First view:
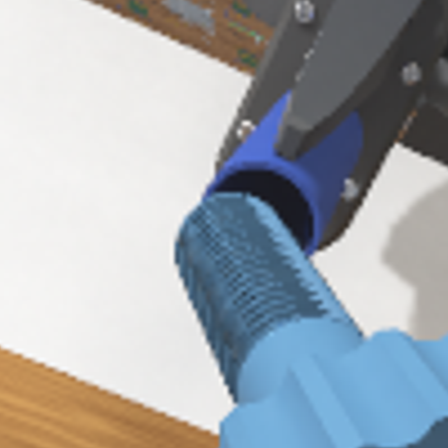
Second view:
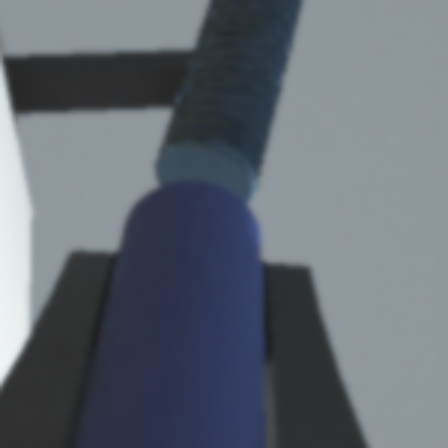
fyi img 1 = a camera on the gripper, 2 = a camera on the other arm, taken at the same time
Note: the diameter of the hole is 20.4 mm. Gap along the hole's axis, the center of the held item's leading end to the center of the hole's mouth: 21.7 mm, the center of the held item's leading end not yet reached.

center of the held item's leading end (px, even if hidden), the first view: (231,248)
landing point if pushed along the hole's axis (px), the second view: (198,249)

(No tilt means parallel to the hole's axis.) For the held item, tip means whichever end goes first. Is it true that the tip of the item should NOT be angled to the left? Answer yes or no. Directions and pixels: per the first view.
yes

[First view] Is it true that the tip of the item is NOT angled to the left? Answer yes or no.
no

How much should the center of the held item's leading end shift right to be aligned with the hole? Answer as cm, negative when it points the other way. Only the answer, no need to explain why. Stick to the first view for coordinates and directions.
0.08

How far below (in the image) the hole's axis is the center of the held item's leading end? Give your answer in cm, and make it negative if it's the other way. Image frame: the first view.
-0.18

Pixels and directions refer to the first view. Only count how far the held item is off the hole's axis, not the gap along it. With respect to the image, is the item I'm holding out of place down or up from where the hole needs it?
up

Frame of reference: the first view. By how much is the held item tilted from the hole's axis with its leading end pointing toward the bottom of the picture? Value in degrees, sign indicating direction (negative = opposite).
-1
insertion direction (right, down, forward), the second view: [-0.06, 0.62, -0.78]
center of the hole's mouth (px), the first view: (259,223)
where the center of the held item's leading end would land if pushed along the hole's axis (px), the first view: (254,213)
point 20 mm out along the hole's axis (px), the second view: (197,179)
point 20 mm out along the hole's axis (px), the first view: (238,256)
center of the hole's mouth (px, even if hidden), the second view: (191,241)
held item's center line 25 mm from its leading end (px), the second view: (231,90)
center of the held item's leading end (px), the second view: (204,182)
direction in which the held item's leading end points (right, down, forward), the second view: [-0.23, 0.82, -0.52]
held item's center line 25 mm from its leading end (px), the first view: (259,297)

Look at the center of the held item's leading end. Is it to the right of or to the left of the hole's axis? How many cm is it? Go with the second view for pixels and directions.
right, 0.12 cm
